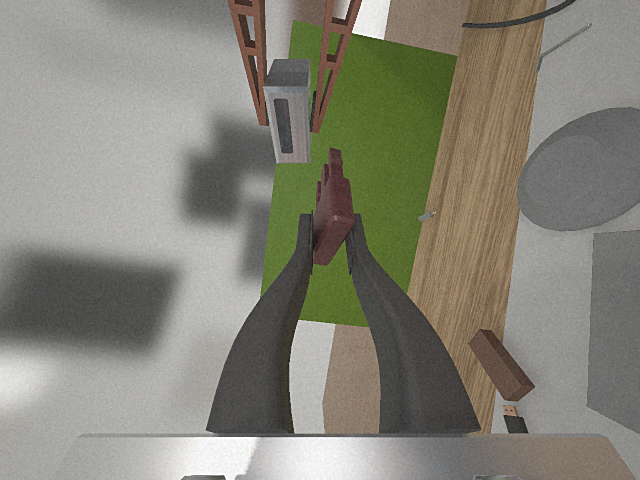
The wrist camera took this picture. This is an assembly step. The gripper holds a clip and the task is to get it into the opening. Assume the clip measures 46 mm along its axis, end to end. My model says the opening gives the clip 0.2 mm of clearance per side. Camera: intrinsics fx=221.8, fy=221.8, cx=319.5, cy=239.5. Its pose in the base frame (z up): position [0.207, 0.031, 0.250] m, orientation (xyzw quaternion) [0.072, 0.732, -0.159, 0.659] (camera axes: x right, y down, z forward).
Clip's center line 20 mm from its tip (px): [328, 195]
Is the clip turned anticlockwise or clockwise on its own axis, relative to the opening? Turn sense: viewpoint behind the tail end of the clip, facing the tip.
Clockwise
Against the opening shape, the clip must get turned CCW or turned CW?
CCW
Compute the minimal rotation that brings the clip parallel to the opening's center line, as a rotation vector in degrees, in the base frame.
[-1, 0, -2]
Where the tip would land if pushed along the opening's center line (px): [327, 160]
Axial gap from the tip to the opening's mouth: 6.2 mm
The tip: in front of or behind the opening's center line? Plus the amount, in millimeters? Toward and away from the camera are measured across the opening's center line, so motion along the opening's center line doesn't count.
Behind, 13.6 mm
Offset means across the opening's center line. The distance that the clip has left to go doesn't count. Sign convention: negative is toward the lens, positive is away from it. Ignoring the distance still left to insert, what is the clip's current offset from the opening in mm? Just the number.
13.6
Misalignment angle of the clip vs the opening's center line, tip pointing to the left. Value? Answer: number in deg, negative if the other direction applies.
-1
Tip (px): [328, 168]
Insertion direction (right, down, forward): [0.00, -0.80, 0.60]
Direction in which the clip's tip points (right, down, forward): [0.01, -0.78, 0.63]
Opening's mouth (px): [284, 128]
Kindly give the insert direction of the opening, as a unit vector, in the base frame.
[0.32, -0.95, 0.06]
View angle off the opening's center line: 27 degrees
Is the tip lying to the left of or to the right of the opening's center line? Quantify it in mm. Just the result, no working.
Right, 20.8 mm
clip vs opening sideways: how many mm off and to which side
20.8 mm, right
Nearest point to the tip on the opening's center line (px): [282, 135]
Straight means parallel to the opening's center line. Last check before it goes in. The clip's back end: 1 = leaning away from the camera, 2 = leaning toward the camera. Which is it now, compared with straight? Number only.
2
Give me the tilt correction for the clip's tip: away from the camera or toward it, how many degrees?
Toward the camera, 2°
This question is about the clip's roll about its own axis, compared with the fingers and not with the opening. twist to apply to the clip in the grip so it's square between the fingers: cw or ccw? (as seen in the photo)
ccw
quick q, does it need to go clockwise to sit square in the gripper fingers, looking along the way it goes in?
no
